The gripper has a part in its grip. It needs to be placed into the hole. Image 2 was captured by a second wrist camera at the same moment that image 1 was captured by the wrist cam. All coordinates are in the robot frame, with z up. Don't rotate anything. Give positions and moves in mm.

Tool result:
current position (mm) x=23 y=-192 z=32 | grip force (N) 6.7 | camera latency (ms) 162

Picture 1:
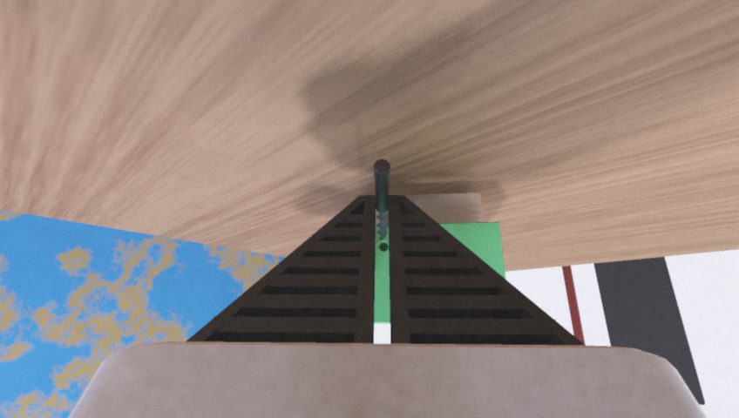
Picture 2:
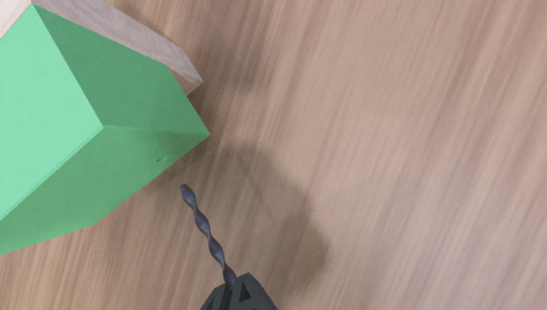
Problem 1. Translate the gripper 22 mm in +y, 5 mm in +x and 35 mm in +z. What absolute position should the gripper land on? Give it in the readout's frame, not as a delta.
x=28 y=-170 z=67

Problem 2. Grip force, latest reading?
6.7 N
